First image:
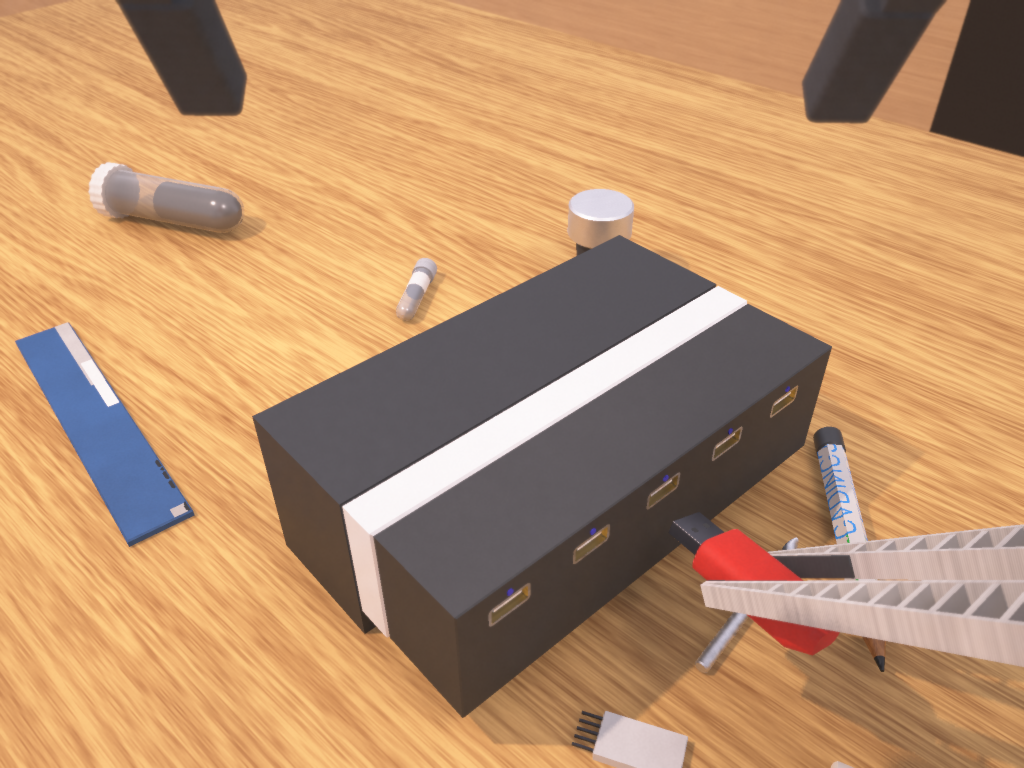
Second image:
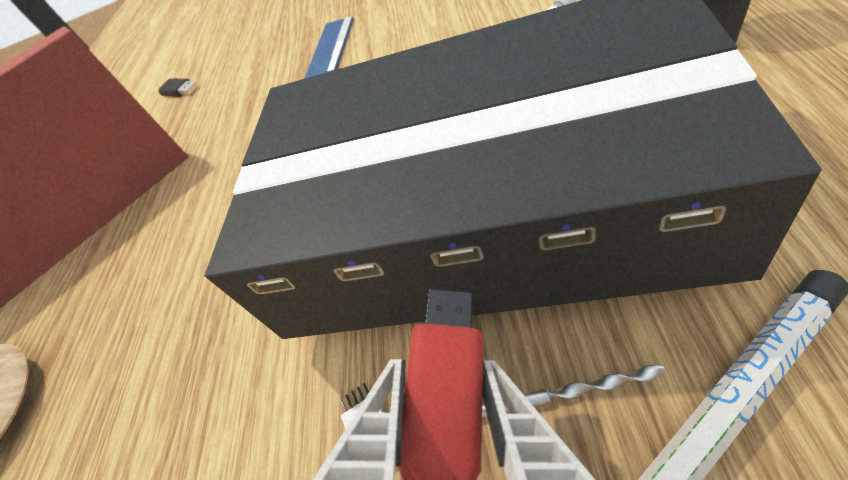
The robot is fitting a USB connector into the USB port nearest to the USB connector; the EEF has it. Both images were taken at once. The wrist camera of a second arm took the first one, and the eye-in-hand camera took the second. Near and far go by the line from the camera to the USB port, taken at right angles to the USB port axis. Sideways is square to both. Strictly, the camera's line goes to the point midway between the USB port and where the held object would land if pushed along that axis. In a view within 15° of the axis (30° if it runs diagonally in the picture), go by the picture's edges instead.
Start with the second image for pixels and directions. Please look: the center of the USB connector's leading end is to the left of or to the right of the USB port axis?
left
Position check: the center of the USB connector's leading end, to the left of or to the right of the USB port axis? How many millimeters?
2.3 mm left
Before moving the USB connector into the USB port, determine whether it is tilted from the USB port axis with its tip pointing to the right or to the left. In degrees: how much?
4° right
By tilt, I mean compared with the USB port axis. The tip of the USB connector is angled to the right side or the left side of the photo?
It is angled to the right side.
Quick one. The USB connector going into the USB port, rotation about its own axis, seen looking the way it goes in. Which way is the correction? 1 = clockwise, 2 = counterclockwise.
2
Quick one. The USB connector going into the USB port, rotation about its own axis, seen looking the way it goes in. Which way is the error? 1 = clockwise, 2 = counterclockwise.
1
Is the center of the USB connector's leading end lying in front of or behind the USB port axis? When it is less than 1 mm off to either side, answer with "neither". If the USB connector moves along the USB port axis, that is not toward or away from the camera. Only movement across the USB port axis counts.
behind
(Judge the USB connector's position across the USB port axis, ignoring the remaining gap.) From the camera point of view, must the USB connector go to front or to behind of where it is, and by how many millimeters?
To front, 3.3 mm
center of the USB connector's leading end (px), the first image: (683,521)
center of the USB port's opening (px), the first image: (663,490)
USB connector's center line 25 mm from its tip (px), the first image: (750,577)
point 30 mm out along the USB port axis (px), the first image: (746,549)
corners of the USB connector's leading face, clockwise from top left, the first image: (672,520), (699,511), (694,523), (667,533)
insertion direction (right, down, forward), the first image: [-0.66, -0.47, 0.58]
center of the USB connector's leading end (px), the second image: (449,294)
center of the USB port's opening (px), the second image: (457,256)
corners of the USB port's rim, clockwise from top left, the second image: (433,254), (477,247), (480,258), (437,264)
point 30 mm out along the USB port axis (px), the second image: (460,355)
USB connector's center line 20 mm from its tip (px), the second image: (445,363)
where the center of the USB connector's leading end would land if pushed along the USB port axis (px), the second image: (449,263)
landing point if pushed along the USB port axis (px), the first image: (655,501)
